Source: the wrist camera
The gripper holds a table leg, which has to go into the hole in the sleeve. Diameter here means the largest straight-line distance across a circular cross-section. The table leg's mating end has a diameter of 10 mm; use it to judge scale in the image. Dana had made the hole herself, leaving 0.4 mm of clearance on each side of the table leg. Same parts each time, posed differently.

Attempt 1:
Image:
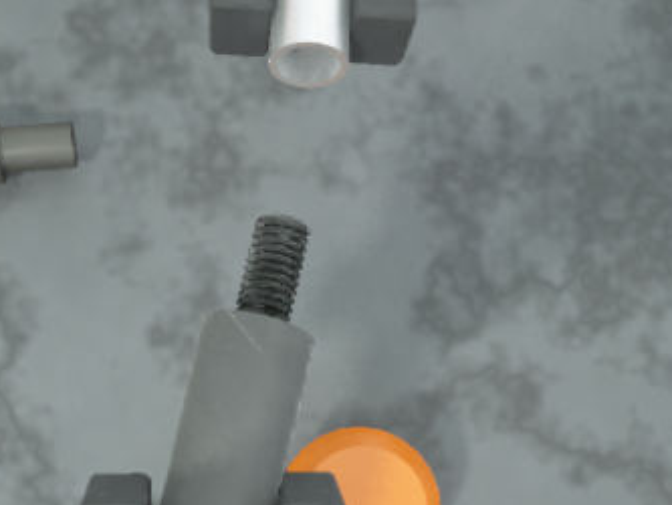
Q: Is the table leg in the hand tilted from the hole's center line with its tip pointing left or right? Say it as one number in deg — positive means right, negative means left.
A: 10
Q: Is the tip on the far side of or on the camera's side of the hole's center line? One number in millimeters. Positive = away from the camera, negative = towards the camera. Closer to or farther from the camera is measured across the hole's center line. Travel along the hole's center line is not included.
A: 6.4
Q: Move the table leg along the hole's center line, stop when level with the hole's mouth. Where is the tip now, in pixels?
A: (289, 85)

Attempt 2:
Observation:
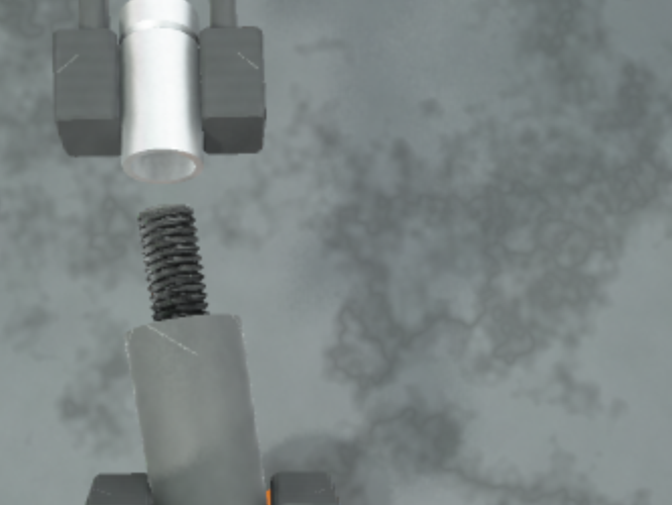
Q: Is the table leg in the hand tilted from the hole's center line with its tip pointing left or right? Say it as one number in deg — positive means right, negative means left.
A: -7
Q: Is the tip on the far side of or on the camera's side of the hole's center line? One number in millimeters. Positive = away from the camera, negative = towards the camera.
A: 0.1
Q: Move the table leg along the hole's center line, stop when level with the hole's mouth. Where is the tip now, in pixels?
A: (163, 167)

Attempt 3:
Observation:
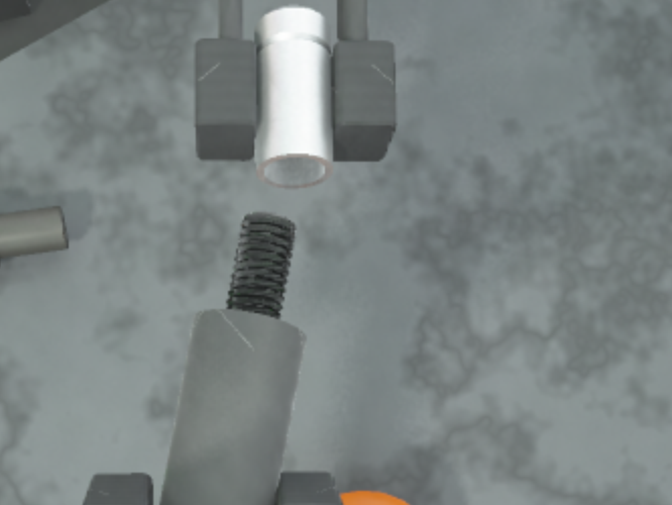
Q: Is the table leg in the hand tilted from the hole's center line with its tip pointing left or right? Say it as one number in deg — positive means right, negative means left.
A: 11
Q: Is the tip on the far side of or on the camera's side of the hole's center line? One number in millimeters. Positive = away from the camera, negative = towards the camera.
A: 0.0
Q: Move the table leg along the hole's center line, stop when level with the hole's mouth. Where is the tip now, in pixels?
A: (269, 172)

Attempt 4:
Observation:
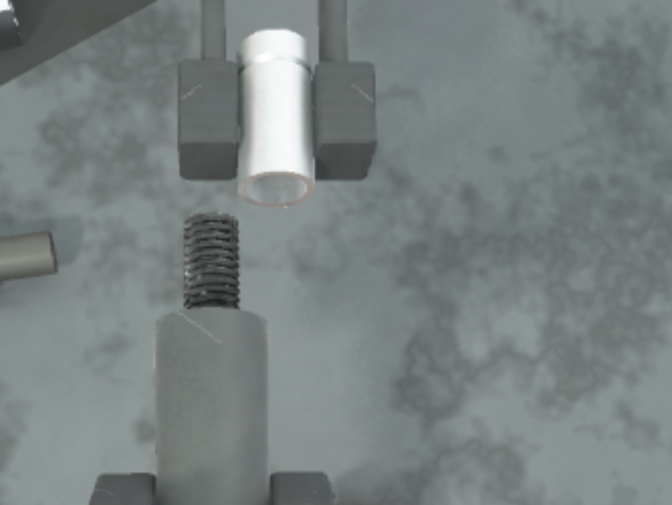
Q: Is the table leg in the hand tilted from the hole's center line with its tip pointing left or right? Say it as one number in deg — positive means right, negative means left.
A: 0
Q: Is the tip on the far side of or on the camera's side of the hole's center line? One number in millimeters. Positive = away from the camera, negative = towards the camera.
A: 0.7
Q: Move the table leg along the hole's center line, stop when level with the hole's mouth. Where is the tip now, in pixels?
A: (210, 192)

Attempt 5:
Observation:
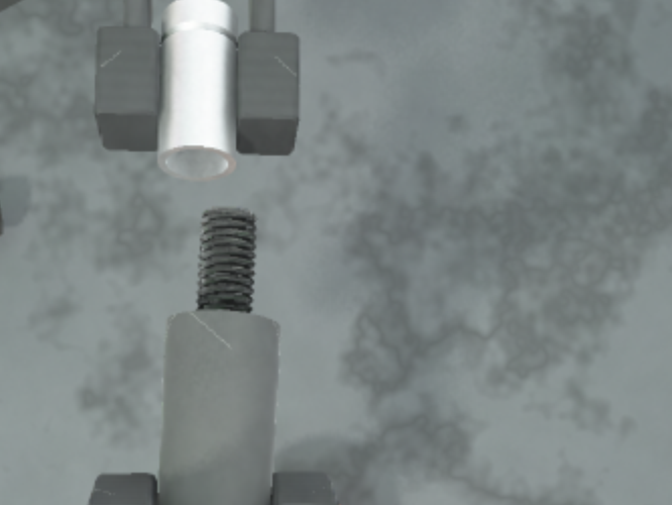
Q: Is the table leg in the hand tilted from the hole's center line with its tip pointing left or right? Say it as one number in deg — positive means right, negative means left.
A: 2
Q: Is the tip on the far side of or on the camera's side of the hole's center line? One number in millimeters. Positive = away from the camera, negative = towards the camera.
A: 0.3
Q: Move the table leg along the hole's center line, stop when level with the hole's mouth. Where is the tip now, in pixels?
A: (230, 165)

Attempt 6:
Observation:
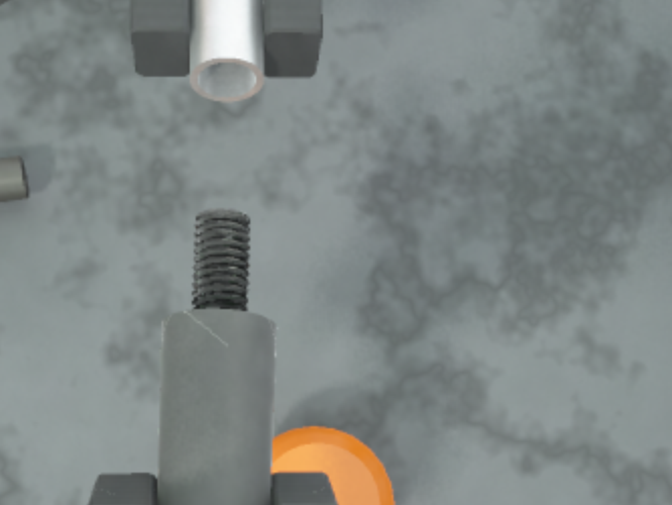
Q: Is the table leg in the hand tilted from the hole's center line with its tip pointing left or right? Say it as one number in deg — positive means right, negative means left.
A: 2
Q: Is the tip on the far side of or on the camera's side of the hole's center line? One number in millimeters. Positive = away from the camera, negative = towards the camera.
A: -3.2
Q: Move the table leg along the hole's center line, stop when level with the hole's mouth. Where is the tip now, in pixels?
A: (221, 69)

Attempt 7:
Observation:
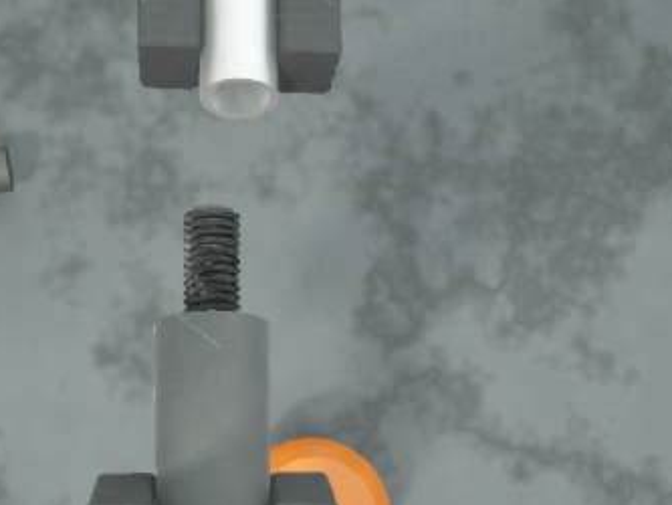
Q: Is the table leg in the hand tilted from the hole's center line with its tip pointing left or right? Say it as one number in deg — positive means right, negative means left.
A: 0
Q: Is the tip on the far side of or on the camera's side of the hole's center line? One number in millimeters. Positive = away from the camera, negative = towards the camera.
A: 0.7
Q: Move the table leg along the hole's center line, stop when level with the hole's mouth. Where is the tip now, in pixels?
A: (210, 101)

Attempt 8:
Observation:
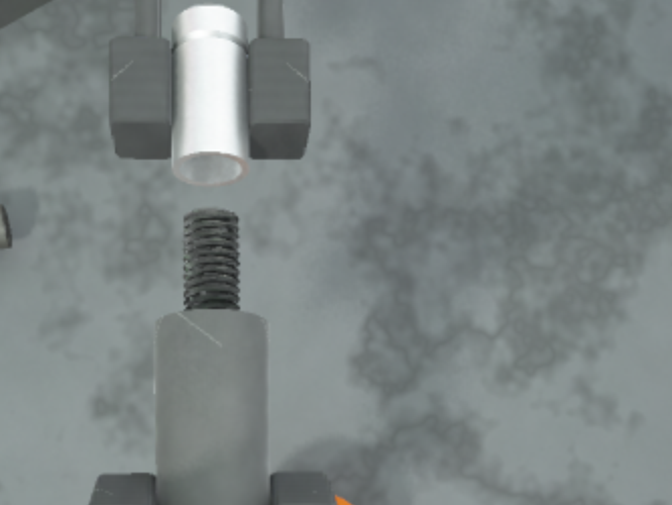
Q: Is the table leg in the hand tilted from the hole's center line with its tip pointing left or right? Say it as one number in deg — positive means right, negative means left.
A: 0
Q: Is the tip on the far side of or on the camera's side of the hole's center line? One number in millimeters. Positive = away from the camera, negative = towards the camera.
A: 0.0
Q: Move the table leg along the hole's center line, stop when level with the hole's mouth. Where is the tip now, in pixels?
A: (210, 169)
